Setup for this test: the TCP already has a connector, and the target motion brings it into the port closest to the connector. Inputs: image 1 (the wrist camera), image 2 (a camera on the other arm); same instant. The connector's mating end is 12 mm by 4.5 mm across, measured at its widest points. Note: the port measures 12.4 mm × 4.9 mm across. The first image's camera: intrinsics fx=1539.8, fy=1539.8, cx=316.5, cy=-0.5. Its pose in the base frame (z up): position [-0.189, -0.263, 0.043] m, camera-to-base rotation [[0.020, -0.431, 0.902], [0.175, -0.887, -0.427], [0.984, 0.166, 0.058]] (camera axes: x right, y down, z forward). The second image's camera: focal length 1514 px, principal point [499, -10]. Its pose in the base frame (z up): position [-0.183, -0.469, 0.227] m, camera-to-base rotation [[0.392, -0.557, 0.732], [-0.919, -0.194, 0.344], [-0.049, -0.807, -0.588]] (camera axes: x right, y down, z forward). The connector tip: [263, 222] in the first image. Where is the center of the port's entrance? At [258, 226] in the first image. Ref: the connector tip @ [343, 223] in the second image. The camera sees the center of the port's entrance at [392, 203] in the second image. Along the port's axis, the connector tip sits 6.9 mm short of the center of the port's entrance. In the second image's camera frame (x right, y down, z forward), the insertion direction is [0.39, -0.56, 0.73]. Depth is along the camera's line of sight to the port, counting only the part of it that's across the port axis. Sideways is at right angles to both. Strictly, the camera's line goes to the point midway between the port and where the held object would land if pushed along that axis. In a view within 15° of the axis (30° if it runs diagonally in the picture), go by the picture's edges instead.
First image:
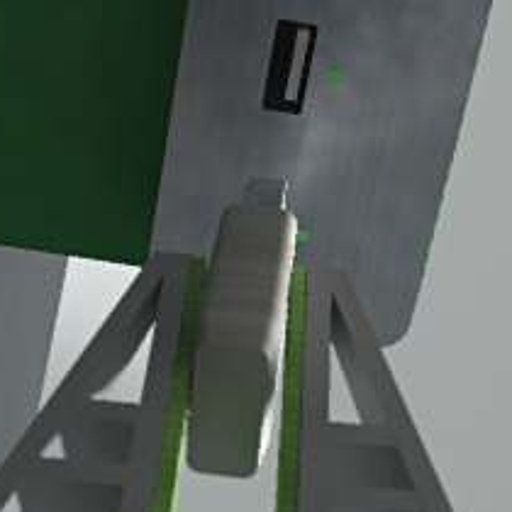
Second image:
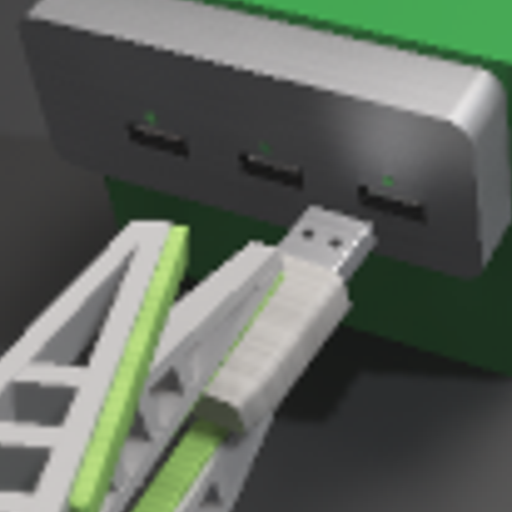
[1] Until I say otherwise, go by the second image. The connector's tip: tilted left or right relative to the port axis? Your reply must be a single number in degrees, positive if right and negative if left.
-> 3
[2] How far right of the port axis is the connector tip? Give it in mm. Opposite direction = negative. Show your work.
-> Tip at [343, 223], port at [392, 203]
Gap along the axis ≈ 6.9 mm
Pushed straight in, it lands at [363, 195]
Its miss has a component of 28.5 px left
Scale that way ≈ 6.02 px/mm
Offset = 28.5 / 6.02 = 4.7 mm
So: -4.7
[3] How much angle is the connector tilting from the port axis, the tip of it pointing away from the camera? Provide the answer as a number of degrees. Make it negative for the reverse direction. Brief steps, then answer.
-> Tip at [343, 223]
30 mm back along its center line: [236, 360]
If it were straight, that would be at [249, 359]
The difference has a component of 10.0 px away from the camera
At about 3.56 px/mm, that's 10.0 / 3.56 = 2.8 mm
Its tail end leans asin(2.8 / 30) = 5° that way, so its tip points toward the camera
So: -5
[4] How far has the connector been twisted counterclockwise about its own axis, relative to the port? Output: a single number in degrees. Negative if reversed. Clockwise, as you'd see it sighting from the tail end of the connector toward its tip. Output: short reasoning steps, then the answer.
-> Across its tip, its midline runs from [313, 214] to [374, 233]
Matched to the port, that would run from [313, 212] to [374, 235]
So it's rolled about 4° counterclockwise
So: 4
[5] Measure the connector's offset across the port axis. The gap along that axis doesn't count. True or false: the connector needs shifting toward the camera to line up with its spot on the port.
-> True
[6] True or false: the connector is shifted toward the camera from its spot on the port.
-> False
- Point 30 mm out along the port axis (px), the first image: [244, 382]
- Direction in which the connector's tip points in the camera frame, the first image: [0.06, -0.34, 0.94]
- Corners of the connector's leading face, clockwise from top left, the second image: [311, 204], [371, 223], [376, 243], [316, 223]
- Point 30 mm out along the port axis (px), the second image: [304, 335]
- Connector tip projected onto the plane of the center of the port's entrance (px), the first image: [266, 191]
